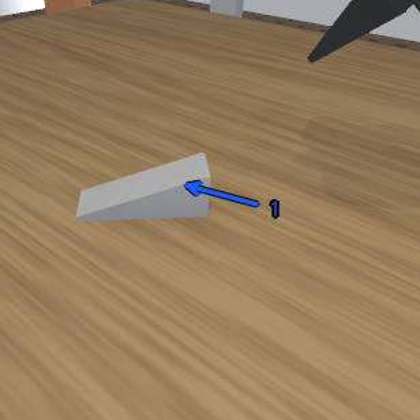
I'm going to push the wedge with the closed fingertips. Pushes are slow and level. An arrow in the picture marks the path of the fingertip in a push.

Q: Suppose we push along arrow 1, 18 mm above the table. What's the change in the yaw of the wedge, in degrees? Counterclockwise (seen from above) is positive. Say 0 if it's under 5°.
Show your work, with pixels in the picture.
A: The push goes from (256, 204) to (187, 185).
In the picture, it goes mostly left.
The center of mass is at (159, 191). Projected to the push's height, it's at (159, 182).
The push's line passes through the center of mass.
Pushing left, through the center of mass, slides it with almost no turn.
Answer: 0
